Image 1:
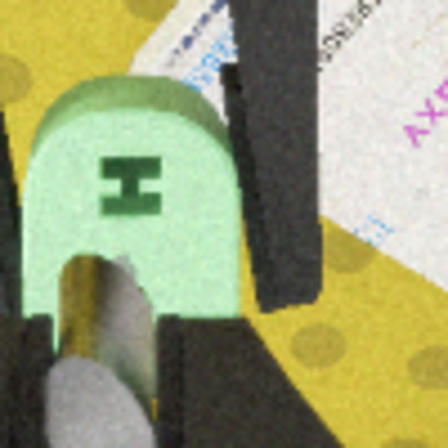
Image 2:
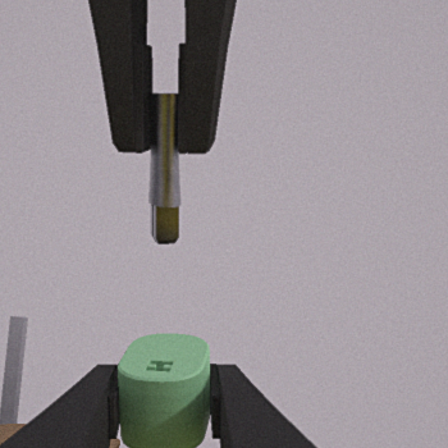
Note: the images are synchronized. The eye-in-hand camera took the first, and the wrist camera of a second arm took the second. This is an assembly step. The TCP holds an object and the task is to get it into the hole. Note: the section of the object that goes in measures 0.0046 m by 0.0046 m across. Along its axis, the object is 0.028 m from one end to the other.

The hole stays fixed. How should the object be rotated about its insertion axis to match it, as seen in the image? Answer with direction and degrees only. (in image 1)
clockwise 24.6 degrees
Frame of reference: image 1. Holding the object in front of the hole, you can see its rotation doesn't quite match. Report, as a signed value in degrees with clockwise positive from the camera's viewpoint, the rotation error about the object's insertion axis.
-24.6 degrees
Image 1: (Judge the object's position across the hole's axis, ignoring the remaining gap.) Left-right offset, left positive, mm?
1.4 mm
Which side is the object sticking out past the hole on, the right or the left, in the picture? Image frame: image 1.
left
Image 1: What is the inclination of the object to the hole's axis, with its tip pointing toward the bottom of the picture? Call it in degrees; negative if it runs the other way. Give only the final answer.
-2.8
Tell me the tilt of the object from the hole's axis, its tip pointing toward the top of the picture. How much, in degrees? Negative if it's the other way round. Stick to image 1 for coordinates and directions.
2.8
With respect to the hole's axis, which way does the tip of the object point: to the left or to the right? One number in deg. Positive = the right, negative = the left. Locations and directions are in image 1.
0.8
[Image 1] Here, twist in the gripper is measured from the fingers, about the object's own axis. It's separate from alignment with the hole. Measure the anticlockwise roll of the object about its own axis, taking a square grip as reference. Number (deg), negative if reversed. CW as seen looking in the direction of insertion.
24.8
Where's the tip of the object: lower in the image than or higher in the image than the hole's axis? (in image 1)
lower
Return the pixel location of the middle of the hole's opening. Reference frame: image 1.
(131, 187)
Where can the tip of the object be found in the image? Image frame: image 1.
(111, 287)
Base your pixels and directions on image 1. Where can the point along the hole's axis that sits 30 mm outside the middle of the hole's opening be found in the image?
(131, 288)
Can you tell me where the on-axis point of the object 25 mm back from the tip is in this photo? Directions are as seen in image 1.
(102, 418)
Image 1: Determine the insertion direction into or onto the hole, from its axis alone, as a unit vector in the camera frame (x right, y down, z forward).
[0.03, -0.13, 0.99]
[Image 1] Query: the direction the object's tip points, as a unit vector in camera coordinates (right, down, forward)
[0.04, -0.18, 0.98]
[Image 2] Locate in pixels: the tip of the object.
(164, 242)
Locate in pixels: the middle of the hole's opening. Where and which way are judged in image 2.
(159, 365)
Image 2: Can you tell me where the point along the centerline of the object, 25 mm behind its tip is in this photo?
(164, 109)
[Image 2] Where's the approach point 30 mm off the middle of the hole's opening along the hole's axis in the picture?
(155, 217)
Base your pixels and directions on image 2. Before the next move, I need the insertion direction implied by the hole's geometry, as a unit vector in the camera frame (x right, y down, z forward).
[0.02, 0.97, 0.25]
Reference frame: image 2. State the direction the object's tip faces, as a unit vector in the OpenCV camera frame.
[-0.01, 0.98, 0.21]
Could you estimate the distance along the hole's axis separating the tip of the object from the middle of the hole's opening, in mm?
24.9 mm
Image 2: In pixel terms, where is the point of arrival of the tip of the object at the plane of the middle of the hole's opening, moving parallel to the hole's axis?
(167, 363)
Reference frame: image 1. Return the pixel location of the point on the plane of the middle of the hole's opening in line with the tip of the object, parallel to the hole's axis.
(114, 203)
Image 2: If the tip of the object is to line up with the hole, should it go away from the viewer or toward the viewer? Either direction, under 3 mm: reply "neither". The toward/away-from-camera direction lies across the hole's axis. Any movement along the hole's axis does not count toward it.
neither
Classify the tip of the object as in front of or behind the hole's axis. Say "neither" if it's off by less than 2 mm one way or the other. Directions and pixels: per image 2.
neither
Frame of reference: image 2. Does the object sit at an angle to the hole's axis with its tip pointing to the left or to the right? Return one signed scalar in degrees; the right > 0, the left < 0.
-1.4
